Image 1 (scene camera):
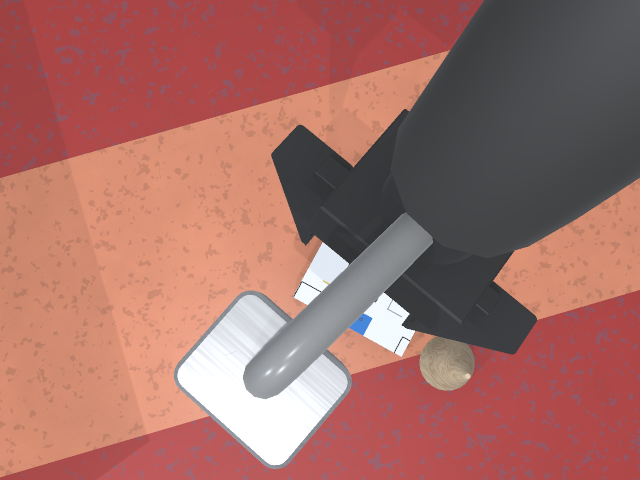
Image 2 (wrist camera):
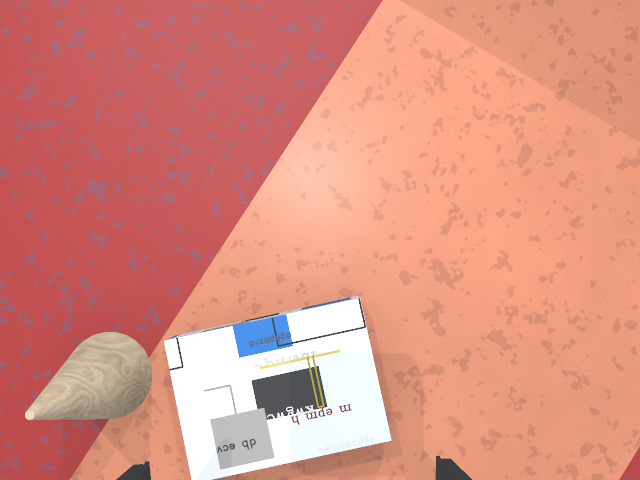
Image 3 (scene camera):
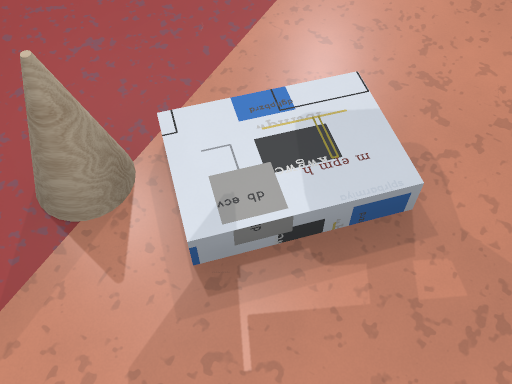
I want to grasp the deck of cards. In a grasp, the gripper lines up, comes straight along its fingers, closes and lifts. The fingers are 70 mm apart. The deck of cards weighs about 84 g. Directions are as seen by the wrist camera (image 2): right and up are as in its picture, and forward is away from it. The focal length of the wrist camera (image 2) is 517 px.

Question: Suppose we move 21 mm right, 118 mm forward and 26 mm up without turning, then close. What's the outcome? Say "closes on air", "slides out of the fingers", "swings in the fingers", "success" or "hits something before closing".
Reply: hits something before closing

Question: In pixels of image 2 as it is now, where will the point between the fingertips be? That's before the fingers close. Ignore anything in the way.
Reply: (350, 307)

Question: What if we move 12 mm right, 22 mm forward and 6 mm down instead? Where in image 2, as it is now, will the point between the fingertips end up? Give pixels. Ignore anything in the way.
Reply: (339, 465)

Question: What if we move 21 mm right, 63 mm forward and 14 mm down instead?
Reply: (358, 438)

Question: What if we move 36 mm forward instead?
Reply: (297, 425)

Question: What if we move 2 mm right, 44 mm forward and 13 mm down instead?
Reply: (306, 456)

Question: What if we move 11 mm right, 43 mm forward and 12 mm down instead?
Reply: (334, 455)

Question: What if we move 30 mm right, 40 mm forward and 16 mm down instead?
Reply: (391, 470)

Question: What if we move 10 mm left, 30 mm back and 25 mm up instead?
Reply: (230, 420)
